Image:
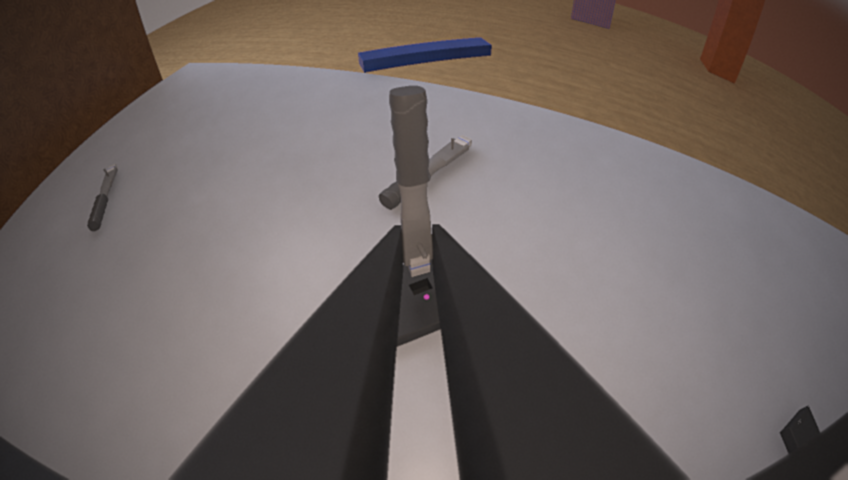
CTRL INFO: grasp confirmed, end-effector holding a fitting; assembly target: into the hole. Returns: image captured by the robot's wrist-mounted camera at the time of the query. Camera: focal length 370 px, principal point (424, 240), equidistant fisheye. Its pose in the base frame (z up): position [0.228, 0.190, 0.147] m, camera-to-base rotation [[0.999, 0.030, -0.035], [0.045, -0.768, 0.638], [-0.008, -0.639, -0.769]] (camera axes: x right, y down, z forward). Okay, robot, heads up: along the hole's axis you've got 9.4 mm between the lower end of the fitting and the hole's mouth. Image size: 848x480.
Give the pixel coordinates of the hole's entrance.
(420, 286)
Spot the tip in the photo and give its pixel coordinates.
(419, 270)
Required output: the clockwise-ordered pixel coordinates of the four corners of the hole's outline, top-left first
(408, 284), (427, 277), (433, 288), (413, 295)
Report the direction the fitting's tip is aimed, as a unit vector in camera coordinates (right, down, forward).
[0.04, 0.75, 0.66]
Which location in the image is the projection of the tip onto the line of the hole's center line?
(420, 273)
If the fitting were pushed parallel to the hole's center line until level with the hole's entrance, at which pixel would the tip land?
(419, 283)
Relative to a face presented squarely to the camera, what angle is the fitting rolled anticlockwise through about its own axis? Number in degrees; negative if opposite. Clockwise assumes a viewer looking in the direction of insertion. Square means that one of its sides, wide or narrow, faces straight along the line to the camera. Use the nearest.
17
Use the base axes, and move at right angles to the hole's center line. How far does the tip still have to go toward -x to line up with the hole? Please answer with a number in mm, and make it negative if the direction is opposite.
-1
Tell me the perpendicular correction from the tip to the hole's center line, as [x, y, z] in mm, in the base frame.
[0.6, -1.4, 0.0]
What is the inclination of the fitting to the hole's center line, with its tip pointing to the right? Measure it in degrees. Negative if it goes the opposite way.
1
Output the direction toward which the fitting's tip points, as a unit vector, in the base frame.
[0.04, -0.16, -0.99]
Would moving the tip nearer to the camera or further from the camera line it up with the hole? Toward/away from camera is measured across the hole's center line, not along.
nearer
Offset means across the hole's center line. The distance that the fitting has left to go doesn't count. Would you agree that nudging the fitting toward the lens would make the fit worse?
No
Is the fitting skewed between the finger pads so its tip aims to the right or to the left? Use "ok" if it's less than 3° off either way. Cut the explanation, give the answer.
ok
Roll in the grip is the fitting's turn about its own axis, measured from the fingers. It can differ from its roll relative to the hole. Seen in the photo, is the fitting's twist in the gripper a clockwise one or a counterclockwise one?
It's a counterclockwise twist.
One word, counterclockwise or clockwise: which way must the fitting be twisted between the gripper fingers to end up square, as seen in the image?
clockwise
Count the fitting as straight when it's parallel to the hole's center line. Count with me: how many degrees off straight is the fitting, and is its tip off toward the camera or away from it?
9 degrees, toward the camera.
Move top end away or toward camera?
toward
